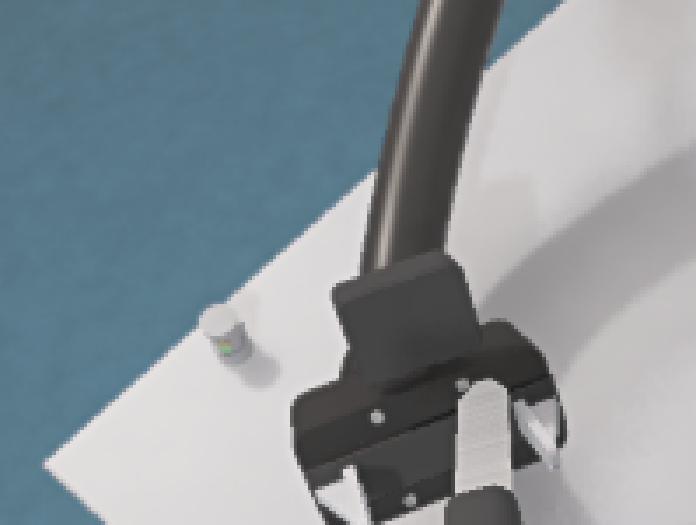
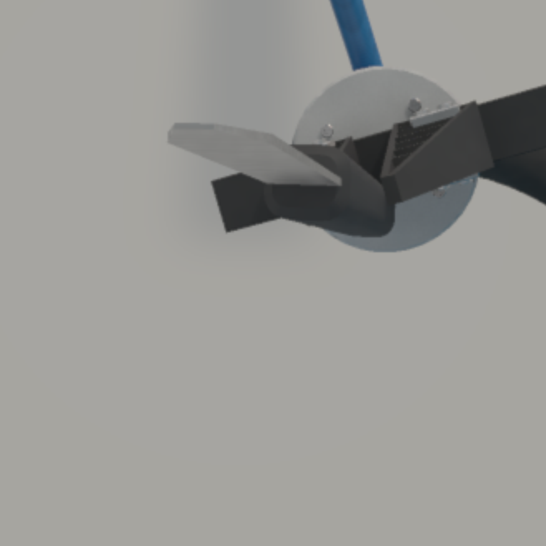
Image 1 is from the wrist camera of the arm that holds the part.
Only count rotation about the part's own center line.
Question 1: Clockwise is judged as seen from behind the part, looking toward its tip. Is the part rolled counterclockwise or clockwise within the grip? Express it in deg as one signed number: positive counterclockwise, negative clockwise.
17.1
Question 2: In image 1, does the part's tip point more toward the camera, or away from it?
away
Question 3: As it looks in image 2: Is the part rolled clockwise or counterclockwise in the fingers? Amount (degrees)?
17.1° clockwise
